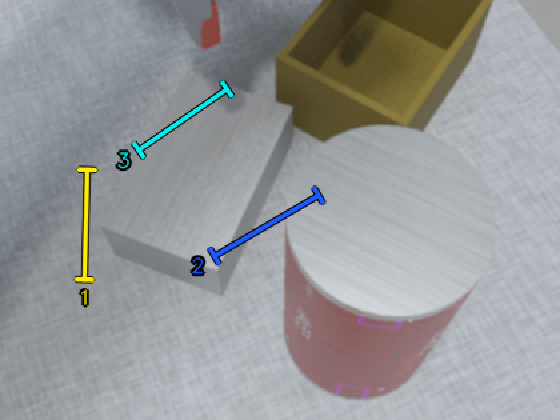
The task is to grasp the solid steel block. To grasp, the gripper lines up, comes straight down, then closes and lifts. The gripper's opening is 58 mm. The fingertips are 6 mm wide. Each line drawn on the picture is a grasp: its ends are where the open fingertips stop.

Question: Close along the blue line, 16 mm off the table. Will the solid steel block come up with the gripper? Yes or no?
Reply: No
